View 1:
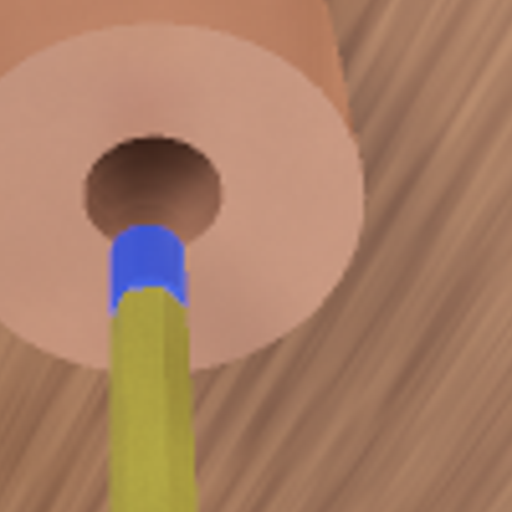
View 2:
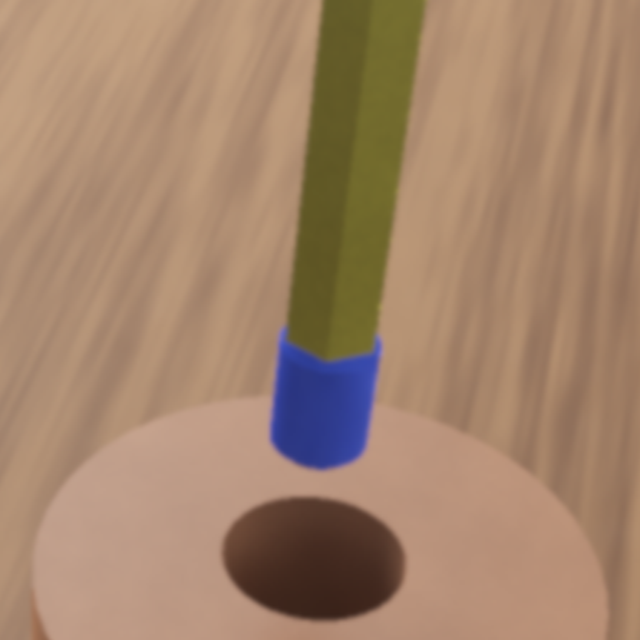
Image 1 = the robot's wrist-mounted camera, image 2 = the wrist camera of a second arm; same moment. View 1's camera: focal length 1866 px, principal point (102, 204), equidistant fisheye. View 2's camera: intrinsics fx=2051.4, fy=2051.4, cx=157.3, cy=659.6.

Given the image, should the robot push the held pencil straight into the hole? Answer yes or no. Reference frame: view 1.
Yes. It's lined up and straight, so slide it straight in.
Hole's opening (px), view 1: (152, 195)
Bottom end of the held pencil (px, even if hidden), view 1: (147, 249)
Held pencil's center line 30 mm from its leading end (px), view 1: (151, 434)
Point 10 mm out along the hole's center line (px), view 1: (154, 246)
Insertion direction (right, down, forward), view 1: [0.00, -0.56, 0.83]
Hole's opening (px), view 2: (314, 556)
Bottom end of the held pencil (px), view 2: (317, 446)
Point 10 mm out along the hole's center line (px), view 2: (326, 465)
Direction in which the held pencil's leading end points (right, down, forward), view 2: [-0.05, 0.70, 0.71]
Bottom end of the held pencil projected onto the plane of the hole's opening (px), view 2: (303, 551)
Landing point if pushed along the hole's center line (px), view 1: (145, 190)
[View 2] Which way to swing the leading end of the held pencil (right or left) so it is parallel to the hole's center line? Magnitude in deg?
0 deg
